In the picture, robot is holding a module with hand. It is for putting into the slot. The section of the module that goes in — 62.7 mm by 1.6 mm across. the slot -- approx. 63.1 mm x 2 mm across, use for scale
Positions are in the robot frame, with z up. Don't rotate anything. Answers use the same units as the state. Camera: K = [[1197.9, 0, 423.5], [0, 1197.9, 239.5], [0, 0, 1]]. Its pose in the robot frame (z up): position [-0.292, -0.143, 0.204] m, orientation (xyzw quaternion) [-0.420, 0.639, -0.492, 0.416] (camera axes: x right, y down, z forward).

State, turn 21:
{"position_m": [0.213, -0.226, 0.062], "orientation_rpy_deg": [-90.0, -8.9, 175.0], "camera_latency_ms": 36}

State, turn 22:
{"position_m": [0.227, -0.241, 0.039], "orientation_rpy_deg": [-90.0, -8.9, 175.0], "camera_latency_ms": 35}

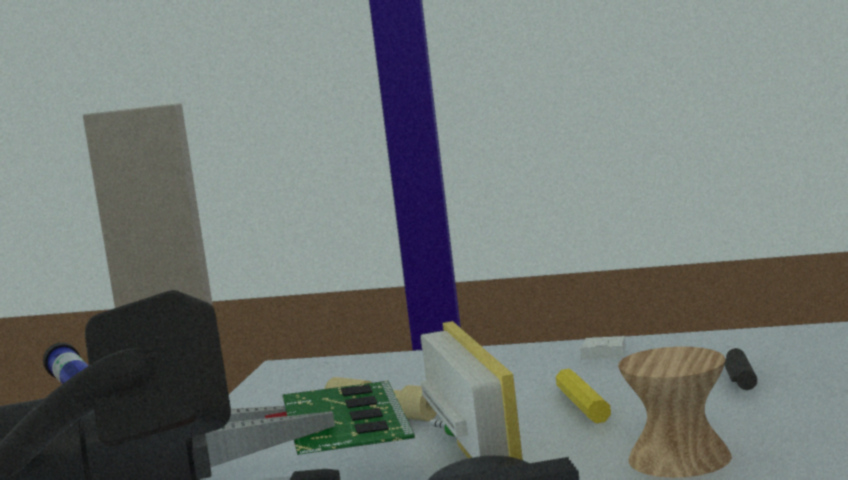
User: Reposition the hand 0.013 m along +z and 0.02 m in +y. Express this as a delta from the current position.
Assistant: [0.000, 0.020, 0.013]
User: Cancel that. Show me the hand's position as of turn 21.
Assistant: [0.213, -0.226, 0.062]
